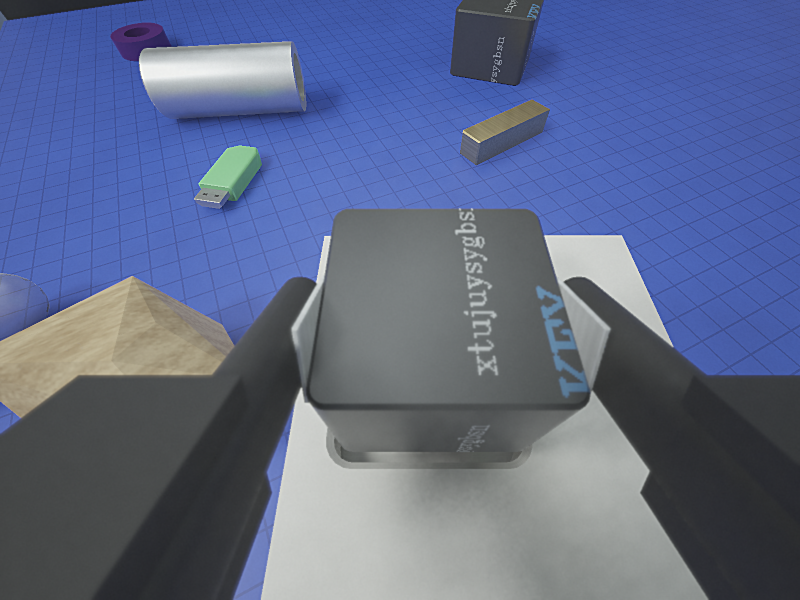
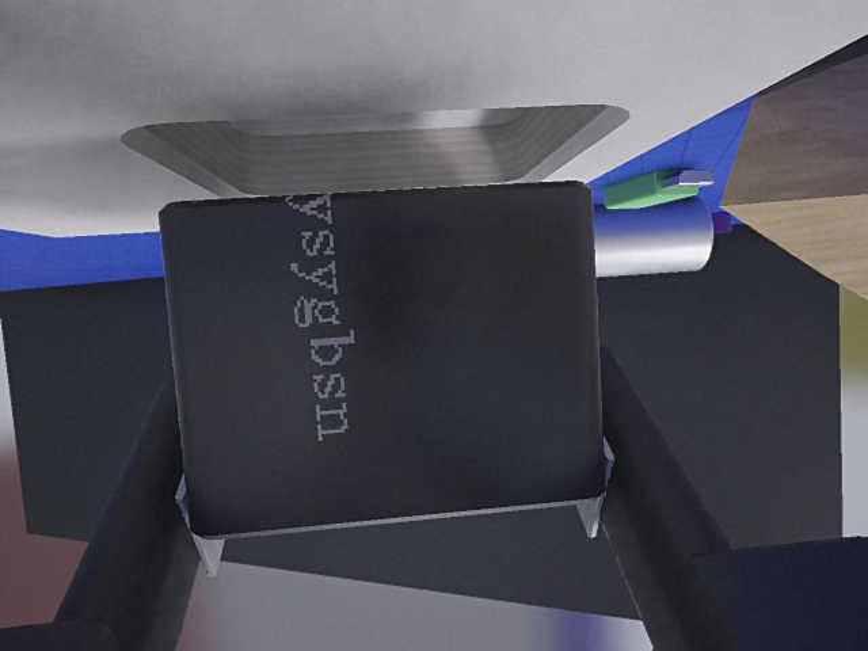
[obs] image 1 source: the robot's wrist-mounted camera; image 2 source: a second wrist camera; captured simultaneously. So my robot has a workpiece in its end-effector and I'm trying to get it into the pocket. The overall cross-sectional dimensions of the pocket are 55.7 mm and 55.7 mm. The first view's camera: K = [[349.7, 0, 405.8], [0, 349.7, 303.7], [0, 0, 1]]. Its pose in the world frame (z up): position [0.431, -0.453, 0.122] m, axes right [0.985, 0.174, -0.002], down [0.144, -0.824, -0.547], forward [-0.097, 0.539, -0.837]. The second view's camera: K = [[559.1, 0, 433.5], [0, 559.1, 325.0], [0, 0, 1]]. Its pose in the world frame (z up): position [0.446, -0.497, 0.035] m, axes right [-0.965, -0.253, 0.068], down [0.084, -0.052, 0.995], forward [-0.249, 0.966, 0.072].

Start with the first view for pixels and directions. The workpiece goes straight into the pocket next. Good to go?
Yes. It's lined up and straight, so guide it straight in.

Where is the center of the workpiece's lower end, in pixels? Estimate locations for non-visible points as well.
[430, 362]

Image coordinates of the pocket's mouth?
[426, 368]

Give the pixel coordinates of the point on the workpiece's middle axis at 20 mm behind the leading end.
[435, 331]

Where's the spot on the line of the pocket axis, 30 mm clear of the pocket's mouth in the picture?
[432, 321]

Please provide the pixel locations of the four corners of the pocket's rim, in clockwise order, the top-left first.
[348, 297], [500, 297], [529, 461], [330, 461]

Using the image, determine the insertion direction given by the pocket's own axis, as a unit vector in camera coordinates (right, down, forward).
[0.00, 0.55, 0.84]

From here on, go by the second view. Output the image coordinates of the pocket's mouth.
[385, 171]

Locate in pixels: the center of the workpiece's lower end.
[382, 217]

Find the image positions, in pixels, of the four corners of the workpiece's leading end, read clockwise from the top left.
[157, 202], [591, 179], [504, 225], [259, 240]

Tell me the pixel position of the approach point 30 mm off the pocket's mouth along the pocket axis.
[398, 359]

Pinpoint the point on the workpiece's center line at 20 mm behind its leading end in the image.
[391, 343]

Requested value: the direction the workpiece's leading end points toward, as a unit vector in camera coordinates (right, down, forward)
[-0.07, -1.00, -0.07]

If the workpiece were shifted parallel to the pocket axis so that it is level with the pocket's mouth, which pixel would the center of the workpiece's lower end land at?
[379, 170]

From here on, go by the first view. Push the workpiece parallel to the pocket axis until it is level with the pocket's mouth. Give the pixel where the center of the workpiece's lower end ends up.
[429, 372]
